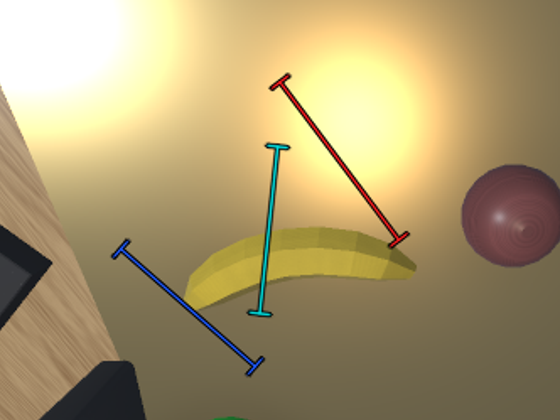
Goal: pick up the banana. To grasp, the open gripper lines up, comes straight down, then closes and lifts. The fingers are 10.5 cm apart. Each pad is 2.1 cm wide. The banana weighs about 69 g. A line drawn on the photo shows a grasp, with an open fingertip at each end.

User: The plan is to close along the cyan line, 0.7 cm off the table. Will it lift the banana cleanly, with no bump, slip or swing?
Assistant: Yes.
